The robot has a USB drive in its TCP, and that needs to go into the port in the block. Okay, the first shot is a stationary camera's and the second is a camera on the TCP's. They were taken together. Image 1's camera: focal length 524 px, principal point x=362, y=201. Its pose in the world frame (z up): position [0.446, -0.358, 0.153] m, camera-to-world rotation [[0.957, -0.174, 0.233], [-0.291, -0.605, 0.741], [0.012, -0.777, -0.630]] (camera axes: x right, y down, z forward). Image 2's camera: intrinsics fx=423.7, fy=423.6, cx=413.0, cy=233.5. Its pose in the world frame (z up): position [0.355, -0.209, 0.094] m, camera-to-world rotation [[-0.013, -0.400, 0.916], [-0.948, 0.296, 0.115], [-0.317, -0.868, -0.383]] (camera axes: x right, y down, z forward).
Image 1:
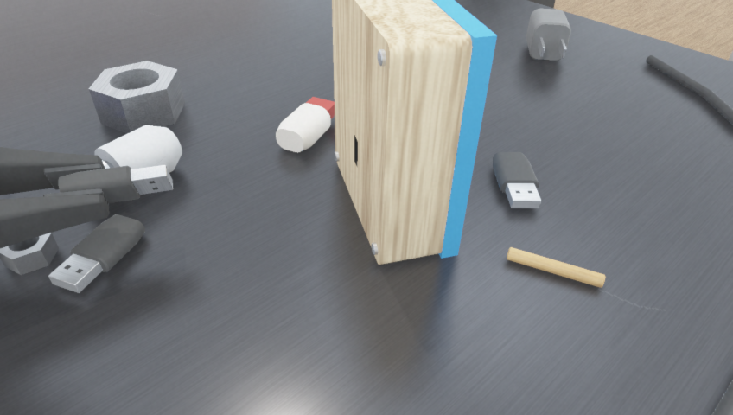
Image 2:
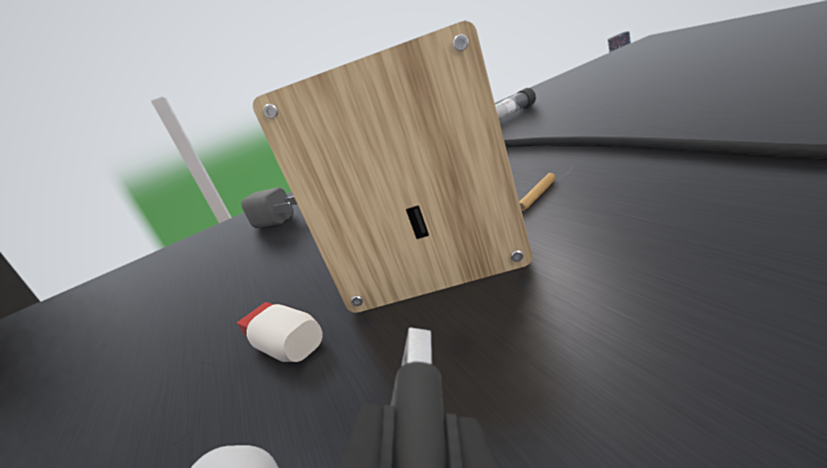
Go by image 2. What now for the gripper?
Twist the USB drive 28° counterclockwise, as seen from its back end. Then guide it straight in.
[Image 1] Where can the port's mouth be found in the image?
x=356, y=151
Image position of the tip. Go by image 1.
x=169, y=177
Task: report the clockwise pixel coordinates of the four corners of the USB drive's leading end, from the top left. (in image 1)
x=165, y=164, x=172, y=179, x=173, y=190, x=166, y=175
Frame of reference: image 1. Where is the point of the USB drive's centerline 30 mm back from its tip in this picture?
x=80, y=190
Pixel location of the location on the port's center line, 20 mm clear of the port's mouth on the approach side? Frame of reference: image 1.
x=305, y=158
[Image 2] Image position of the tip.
x=415, y=351
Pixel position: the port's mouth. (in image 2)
x=417, y=222
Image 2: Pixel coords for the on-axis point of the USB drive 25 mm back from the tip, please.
x=413, y=459
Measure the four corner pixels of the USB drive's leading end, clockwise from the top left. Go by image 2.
x=409, y=326, x=431, y=330, x=420, y=375, x=400, y=372
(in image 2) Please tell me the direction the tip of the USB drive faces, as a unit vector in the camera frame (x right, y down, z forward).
[0.02, -0.41, 0.91]
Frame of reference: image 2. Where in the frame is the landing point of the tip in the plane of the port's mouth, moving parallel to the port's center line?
x=417, y=222
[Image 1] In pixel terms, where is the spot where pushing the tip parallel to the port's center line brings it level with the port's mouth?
x=356, y=151
